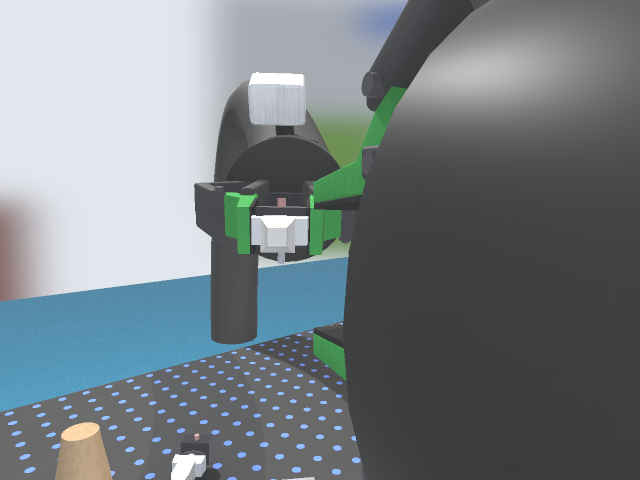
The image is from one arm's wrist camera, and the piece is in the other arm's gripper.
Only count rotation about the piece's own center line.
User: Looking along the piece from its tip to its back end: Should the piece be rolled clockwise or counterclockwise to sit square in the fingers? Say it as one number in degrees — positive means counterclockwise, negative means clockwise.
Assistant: 0
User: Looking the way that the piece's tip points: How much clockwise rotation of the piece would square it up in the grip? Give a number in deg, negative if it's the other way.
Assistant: 0
